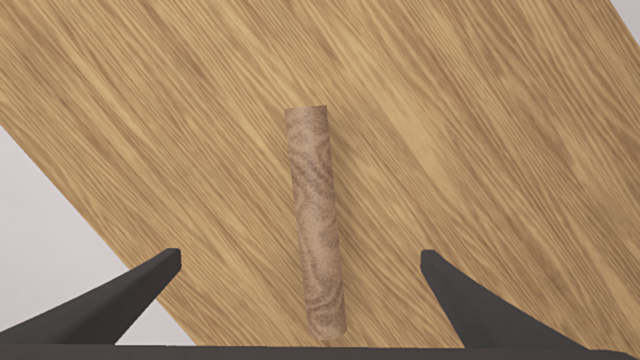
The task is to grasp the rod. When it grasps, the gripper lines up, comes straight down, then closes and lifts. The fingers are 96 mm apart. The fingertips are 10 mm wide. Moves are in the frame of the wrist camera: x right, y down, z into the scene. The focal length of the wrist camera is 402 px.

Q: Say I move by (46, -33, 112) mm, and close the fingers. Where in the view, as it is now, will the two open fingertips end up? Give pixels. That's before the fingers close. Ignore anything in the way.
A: (304, 178) and (446, 179)

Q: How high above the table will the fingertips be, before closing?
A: 16 mm

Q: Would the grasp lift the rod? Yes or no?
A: No

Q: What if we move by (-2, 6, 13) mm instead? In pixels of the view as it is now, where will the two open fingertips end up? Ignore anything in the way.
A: (187, 265) and (408, 267)

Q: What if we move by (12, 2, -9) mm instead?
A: (204, 267) and (456, 269)
